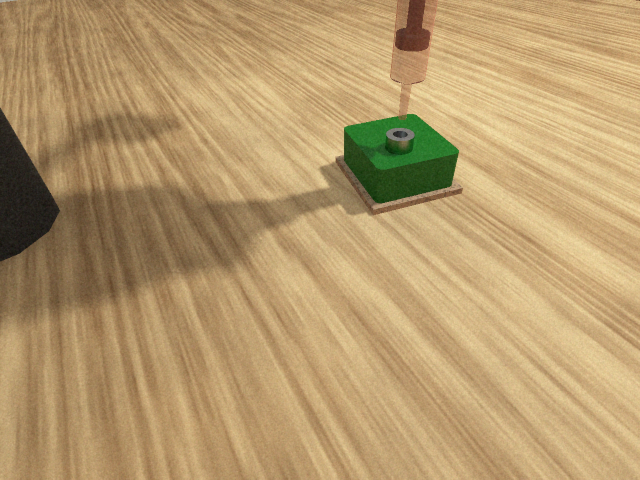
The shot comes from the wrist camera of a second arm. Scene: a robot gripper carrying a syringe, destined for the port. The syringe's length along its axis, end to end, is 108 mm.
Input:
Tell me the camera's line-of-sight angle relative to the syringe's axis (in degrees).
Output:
63°
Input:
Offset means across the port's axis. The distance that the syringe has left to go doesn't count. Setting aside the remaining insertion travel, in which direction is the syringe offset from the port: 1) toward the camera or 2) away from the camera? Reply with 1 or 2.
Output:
2
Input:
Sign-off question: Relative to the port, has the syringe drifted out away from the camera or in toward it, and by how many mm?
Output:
Out away from the camera, 3 mm
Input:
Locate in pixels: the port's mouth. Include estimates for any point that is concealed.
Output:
(400,134)
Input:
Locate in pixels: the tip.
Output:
(402,118)
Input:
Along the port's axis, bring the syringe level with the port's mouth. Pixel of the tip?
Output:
(400,131)
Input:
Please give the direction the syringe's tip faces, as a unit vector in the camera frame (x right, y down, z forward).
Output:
[0.03, 0.71, 0.70]
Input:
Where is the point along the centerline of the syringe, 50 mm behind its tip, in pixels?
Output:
(414,21)
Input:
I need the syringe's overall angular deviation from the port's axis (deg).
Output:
2°
